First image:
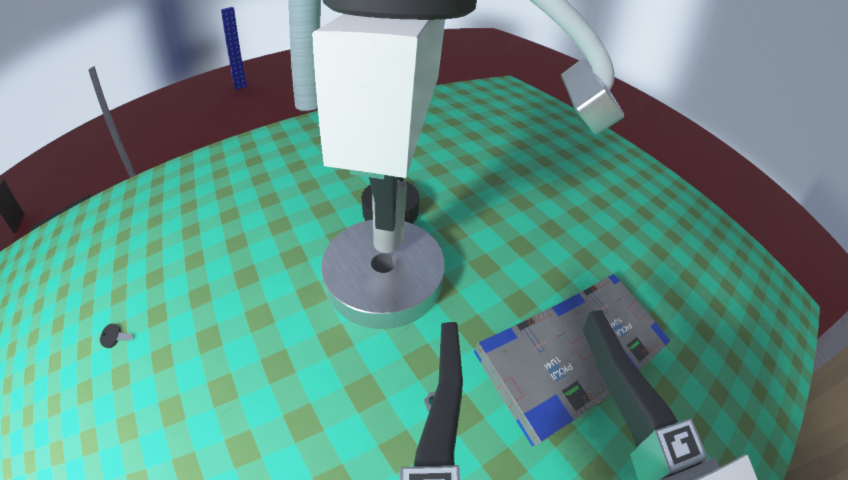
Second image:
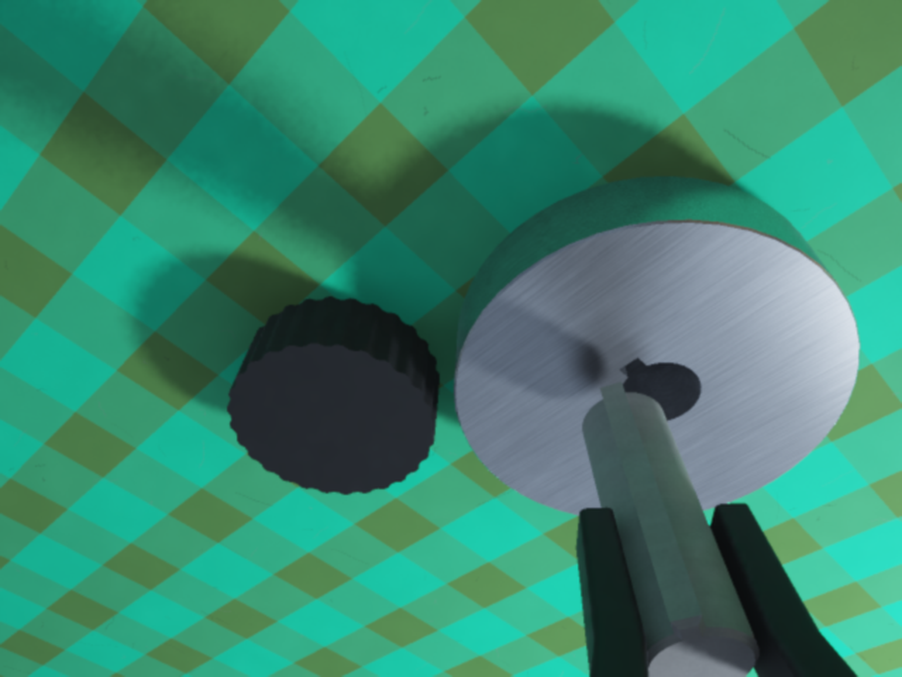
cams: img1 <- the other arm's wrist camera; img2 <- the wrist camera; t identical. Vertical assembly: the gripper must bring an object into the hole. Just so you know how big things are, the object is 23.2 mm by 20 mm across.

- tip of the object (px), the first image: (386, 244)
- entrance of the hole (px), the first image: (383, 263)
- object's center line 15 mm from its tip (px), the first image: (386, 231)
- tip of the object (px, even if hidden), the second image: (622, 421)
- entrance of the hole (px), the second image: (660, 393)
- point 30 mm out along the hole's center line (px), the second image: (686, 483)
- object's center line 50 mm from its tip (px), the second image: (679, 599)
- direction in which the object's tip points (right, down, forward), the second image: [-0.01, -0.57, 0.82]
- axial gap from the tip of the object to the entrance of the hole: 10.5 mm
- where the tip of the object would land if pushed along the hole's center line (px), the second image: (615, 393)
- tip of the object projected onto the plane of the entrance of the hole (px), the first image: (386, 252)
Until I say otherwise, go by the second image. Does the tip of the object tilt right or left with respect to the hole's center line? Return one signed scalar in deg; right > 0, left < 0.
-4
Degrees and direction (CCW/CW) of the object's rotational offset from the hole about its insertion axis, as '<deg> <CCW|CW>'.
24 CW
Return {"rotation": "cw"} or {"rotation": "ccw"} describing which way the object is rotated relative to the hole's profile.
{"rotation": "cw"}
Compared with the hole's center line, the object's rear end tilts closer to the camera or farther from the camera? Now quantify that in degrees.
closer, 2 degrees
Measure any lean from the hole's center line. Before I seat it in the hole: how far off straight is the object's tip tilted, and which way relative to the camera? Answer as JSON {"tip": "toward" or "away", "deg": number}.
{"tip": "away", "deg": 2}
